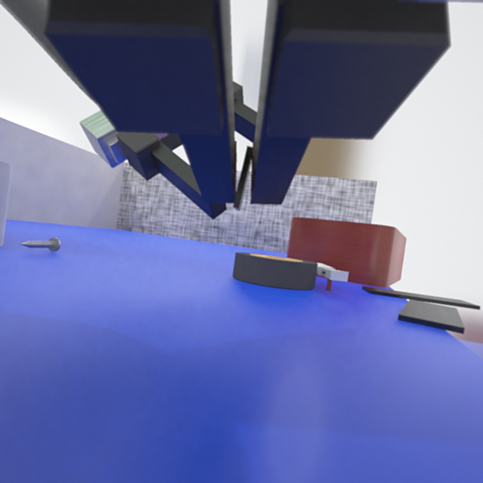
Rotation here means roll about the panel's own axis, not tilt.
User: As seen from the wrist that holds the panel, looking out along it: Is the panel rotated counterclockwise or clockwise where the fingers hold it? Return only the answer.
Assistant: Clockwise
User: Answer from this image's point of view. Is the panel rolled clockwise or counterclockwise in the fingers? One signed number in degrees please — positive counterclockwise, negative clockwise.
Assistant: -11.6
